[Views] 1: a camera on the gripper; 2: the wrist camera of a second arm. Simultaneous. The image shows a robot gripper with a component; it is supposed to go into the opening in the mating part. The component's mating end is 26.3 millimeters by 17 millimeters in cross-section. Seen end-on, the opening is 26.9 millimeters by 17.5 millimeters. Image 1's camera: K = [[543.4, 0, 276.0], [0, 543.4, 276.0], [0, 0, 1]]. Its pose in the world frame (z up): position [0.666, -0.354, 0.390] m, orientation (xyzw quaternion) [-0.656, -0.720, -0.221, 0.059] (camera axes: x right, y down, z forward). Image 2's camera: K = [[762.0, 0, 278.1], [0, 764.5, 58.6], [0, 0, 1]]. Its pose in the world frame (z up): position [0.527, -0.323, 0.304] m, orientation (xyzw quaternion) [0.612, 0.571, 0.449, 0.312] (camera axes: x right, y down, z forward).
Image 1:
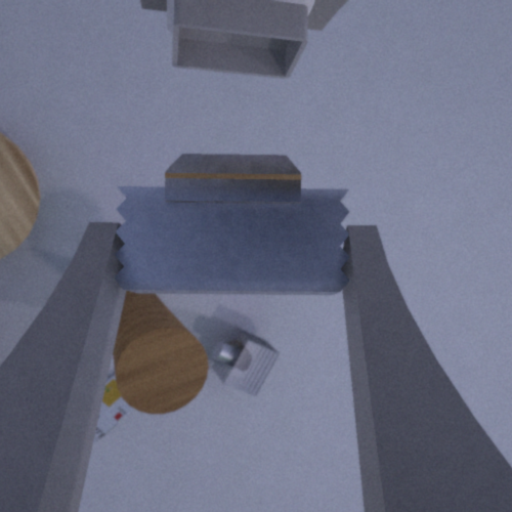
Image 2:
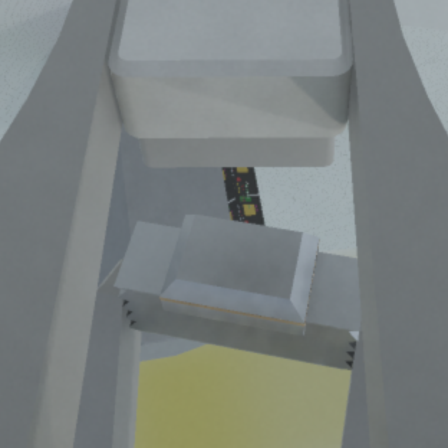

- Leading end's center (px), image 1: (236, 164)
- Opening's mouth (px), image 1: (237, 54)
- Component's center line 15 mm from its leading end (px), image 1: (235, 234)
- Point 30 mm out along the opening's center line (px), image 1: (235, 180)
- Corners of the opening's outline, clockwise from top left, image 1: (179, 27), (302, 41), (285, 76), (177, 65)
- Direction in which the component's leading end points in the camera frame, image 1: [0.01, -1.00, 0.09]
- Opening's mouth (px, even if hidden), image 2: (240, 115)
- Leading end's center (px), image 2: (240, 255)
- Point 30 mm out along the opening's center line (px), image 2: (247, 214)
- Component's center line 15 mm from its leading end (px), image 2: (244, 292)
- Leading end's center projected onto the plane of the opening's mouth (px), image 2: (232, 162)
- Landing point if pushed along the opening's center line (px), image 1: (238, 33)

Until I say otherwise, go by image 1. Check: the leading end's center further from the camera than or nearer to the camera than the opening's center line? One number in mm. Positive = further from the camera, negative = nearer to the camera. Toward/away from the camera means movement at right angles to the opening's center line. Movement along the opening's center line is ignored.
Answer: -9.2

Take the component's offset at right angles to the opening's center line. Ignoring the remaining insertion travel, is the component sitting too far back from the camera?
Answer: No.

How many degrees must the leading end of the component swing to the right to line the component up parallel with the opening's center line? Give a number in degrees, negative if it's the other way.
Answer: 0

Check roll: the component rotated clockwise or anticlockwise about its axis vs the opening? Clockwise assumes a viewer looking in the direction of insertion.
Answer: Anticlockwise

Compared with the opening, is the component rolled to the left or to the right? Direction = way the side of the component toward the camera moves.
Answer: Left

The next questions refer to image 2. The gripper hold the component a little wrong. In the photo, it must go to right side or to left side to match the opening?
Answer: Right side

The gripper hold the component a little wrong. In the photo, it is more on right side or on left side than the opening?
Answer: Left side

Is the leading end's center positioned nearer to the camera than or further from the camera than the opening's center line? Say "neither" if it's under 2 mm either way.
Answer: Nearer

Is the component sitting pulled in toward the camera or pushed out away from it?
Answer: Pulled in toward the camera, 9.0 mm.
